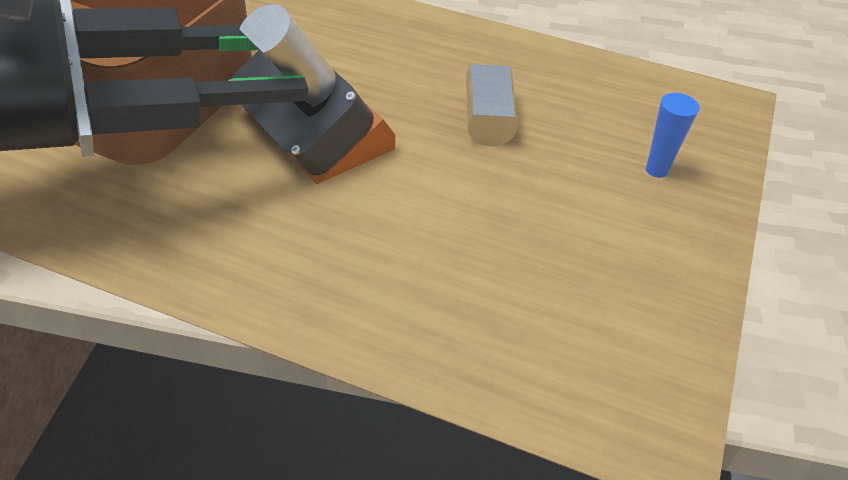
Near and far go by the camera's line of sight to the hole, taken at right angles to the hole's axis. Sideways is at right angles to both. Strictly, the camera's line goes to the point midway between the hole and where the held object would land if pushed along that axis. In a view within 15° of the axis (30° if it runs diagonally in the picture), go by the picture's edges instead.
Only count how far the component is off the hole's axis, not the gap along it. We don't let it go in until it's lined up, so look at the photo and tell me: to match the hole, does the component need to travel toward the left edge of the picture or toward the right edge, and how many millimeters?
Toward the left edge, 6 mm
